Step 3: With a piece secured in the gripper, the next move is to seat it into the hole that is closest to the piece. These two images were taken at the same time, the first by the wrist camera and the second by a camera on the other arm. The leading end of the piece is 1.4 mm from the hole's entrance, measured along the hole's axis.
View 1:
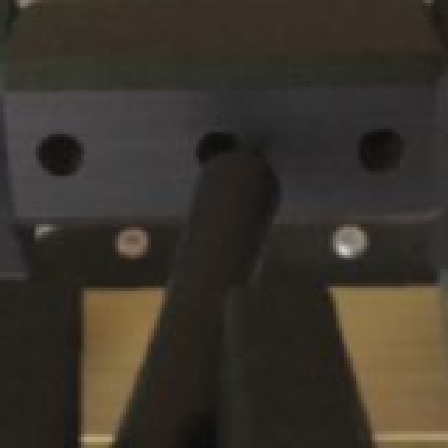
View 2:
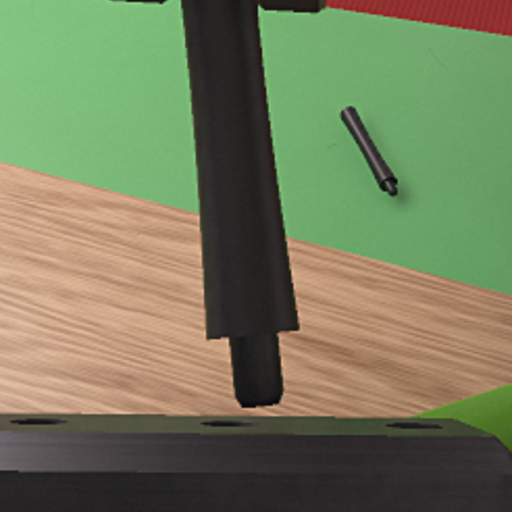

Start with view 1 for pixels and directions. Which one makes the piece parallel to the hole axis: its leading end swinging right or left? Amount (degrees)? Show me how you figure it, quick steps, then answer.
Leading end at (246, 160)
30 mm back along its center line: (186, 375)
If it were straight, that would be at (243, 379)
The difference has a component of 56.9 px left
At about 15.53 px/mm, that's 56.9 / 15.53 = 3.7 mm
Its rear end leans asin(3.7 / 30) = 7° that way, so its leading end points right
Final answer: 7° left
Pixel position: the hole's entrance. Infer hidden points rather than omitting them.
(220, 153)
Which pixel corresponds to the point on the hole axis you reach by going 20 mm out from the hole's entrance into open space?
(213, 279)
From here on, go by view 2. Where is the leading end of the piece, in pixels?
(260, 405)
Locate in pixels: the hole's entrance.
(229, 423)
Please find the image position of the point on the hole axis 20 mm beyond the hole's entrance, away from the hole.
(235, 165)
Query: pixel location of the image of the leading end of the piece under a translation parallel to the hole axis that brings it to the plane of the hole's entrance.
(260, 424)
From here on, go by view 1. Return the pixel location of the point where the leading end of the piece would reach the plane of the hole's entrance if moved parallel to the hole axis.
(246, 153)
